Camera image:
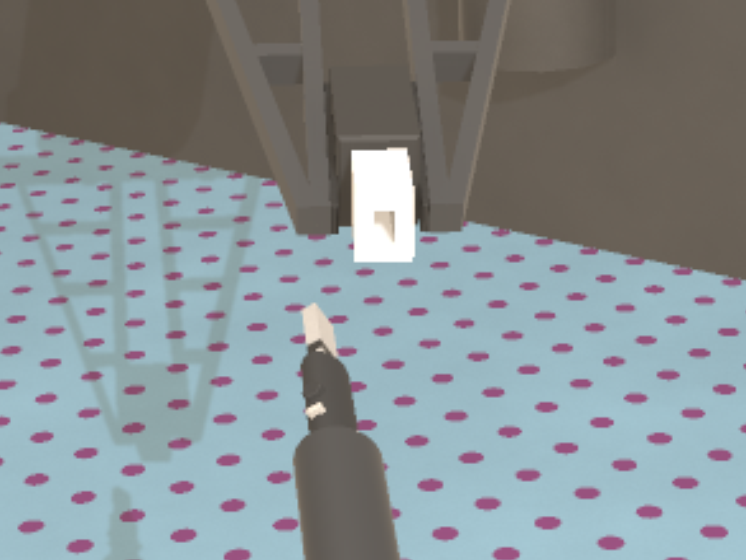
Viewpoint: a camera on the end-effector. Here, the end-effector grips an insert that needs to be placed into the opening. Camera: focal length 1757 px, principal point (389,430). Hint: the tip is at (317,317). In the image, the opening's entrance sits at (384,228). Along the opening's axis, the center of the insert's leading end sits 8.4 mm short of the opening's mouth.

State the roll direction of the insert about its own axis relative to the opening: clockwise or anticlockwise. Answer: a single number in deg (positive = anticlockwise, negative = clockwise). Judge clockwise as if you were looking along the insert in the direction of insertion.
+30

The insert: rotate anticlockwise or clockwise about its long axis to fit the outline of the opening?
clockwise

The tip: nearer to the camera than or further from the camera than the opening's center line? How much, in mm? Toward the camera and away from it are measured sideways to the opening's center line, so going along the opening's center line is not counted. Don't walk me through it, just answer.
further, 5.0 mm

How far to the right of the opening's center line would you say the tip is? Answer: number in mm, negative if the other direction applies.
-7.9

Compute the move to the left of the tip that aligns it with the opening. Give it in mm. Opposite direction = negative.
-7.9

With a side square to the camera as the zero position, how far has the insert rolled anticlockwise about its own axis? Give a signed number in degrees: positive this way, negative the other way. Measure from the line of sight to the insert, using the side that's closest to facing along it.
+24

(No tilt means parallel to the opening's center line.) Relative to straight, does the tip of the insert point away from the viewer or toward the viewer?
toward

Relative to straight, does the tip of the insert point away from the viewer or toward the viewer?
toward

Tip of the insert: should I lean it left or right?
Right.

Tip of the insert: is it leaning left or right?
Left.

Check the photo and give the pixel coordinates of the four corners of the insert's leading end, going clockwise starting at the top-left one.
(301,309), (315,301), (332,325), (319,332)

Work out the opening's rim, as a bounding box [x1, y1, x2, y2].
[374, 210, 394, 245]

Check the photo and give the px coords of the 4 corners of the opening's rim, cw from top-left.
(374,211), (394,210), (394,245), (374,245)

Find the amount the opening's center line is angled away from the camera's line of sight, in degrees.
28°

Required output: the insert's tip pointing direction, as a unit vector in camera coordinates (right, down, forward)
[-0.12, -0.64, 0.76]

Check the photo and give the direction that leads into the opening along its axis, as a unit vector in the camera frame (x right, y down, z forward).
[-0.07, -0.56, 0.82]

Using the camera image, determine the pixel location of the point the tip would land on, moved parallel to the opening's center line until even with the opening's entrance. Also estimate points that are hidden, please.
(314,277)
